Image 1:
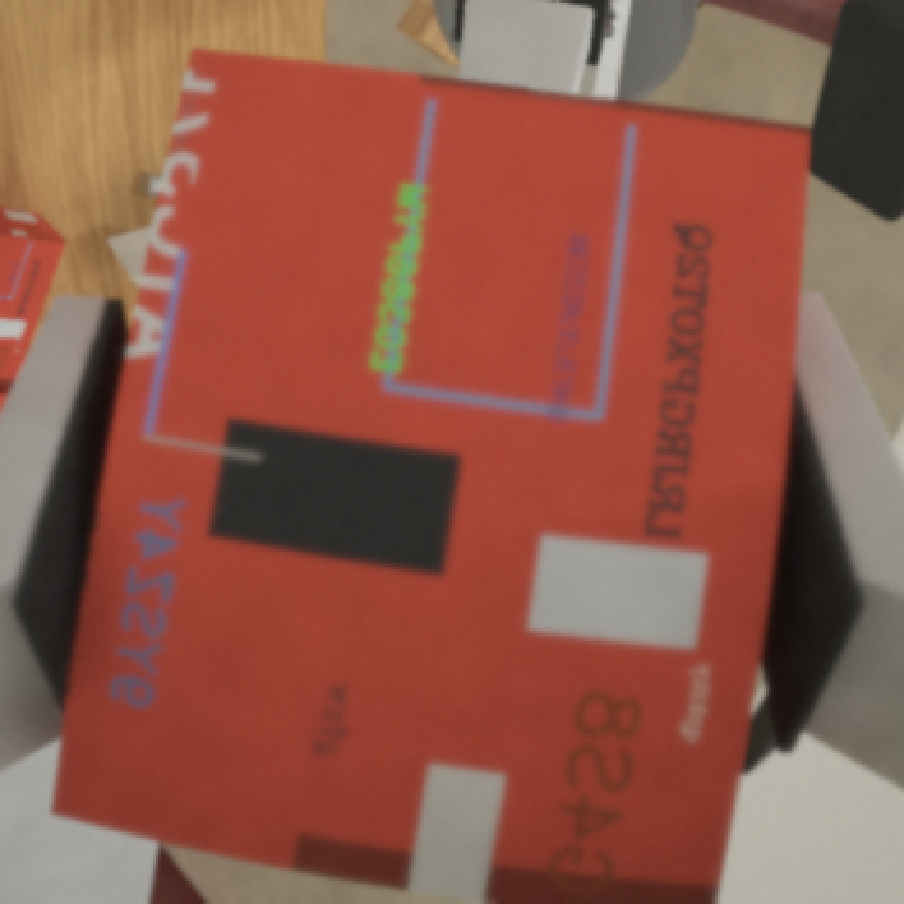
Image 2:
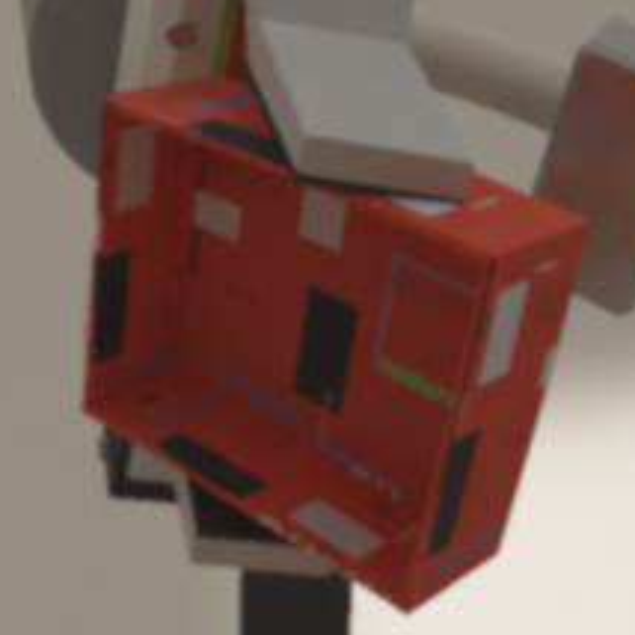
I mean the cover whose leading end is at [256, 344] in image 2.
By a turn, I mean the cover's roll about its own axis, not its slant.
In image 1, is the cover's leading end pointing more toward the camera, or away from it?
away
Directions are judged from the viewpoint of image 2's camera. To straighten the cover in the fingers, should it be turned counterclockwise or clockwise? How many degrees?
clockwise, 9 deg
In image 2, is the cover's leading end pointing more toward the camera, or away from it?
toward
